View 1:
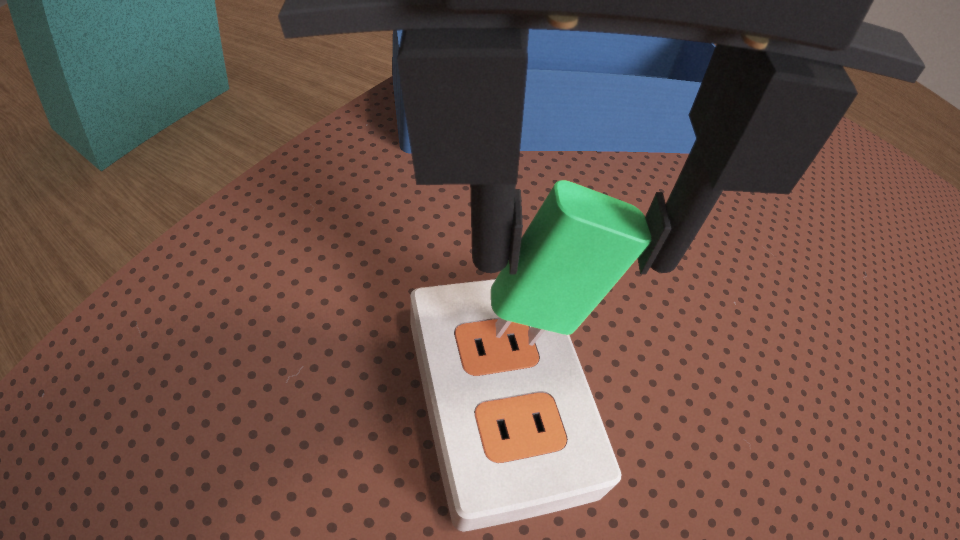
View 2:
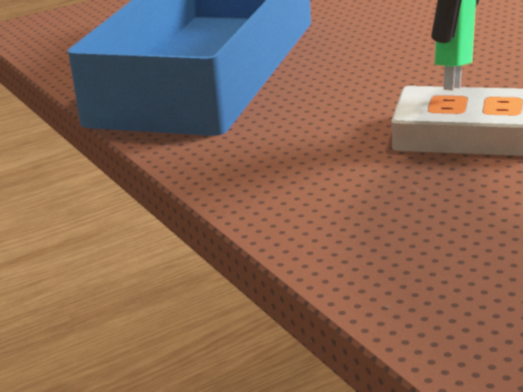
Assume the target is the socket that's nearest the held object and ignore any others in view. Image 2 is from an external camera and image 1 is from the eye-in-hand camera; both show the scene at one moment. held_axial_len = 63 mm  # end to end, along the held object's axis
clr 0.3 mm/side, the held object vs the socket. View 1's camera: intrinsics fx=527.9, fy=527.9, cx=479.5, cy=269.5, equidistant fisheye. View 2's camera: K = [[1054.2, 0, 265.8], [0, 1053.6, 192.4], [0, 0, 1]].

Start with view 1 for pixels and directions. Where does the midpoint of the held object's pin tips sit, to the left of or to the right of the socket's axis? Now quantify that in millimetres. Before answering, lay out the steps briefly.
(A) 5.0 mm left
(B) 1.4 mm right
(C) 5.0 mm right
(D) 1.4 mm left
Tip at (513, 334), socket at (496, 344)
Gap along the axis ≈ 8.3 mm
Pushed straight in, it lands at (510, 347)
Its miss has a component of 13.6 px to the right
Scale that way ≈ 2.71 px/mm
Offset = 13.6 / 2.71 = 5.0 mm
So: C
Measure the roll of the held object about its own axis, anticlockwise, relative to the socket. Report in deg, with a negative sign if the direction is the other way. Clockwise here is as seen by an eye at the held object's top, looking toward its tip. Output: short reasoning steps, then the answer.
Across its tip, its midline runs from (495, 330) to (531, 339)
Matched to the socket, that would run from (496, 334) to (530, 335)
So it's rolled about 14° clockwise
So: -14
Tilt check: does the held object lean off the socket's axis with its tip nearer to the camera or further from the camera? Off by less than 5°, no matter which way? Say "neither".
Nearer
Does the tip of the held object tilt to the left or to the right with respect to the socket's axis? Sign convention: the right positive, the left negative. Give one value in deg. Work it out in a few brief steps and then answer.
Tip at (513, 334)
50 mm back along its center line: (583, 240)
If it were straight, that would be at (541, 237)
The difference has a component of 43.2 px to the right
At about 3.45 px/mm, that's 43.2 / 3.45 = 12.5 mm
Its top leans asin(12.5 / 50) = 14° that way, so its tip points to the left
So: -14
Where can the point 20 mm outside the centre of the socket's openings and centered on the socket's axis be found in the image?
(504, 312)
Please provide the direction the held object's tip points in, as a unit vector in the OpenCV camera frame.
[-0.37, 0.64, 0.68]
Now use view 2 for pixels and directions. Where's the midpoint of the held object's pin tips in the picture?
(451, 89)
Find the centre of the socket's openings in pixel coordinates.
(447, 104)
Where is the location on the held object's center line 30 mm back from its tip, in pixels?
(454, 40)
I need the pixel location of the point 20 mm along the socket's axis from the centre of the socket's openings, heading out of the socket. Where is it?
(448, 74)
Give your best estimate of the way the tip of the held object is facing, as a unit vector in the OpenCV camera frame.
[-0.02, 0.97, 0.22]
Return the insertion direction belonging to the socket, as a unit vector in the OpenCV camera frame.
[0.07, 0.88, 0.46]
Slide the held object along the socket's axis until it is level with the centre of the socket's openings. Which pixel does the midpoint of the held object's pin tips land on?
(451, 101)
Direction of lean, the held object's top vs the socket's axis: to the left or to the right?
Right
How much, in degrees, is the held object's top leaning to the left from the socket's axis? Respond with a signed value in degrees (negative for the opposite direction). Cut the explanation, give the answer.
-3
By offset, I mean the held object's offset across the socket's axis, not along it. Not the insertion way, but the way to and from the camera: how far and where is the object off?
4.4 mm too far from the camera
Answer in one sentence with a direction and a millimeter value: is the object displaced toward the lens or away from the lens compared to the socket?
It is displaced 4.4 mm away from the lens.
